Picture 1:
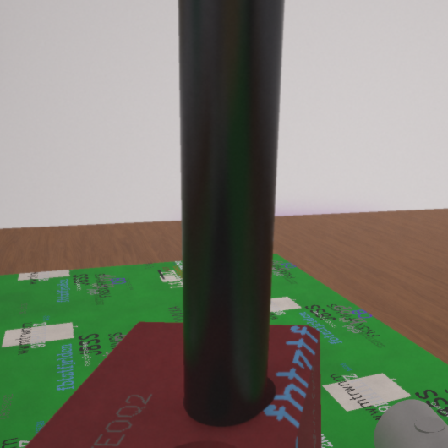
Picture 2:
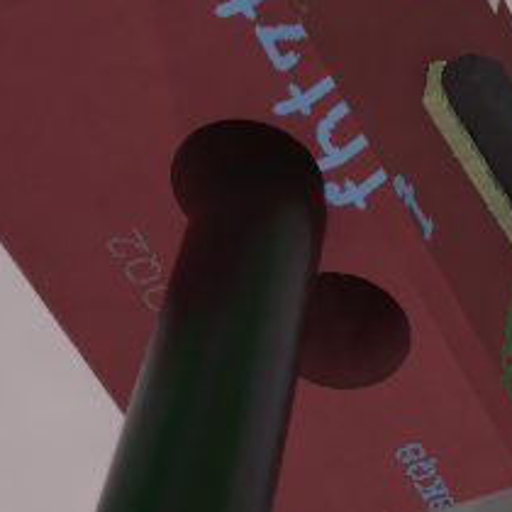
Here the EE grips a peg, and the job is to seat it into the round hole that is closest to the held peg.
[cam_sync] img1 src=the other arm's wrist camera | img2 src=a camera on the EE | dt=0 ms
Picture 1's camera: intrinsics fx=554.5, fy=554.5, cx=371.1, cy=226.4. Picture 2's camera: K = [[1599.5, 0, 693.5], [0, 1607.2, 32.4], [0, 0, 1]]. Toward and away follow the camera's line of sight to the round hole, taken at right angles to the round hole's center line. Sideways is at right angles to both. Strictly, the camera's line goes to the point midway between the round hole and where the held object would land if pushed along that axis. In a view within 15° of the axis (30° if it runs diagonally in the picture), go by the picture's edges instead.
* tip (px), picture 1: [226, 399]
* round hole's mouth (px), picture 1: [230, 394]
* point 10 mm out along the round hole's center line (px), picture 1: [225, 329]
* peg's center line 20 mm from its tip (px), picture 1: [228, 263]
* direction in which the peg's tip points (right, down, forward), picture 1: [-0.10, 0.93, 0.34]
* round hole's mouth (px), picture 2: [248, 185]
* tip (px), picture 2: [261, 215]
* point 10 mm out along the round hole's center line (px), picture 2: [213, 258]
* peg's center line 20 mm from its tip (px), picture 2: [219, 380]
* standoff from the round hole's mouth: 0.9 mm
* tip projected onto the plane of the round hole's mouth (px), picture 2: [263, 209]
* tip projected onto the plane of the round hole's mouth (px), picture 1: [226, 405]
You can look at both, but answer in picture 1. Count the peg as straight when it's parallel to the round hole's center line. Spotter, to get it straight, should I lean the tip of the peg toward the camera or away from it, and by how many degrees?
Toward the camera, 4°
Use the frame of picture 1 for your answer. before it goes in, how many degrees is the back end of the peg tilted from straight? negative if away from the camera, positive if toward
+4°
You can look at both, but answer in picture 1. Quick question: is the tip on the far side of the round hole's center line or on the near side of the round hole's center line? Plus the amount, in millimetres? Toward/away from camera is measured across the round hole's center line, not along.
2.4 mm to the near side
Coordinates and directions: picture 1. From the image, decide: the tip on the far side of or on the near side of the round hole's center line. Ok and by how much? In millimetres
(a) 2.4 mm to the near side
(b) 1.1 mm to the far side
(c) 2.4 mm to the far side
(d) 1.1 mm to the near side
a
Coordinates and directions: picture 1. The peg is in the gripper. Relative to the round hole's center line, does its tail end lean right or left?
right
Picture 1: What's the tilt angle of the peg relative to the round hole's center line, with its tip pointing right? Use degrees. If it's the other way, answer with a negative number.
-4
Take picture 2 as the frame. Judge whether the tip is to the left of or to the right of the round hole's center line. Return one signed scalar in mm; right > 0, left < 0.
1.9
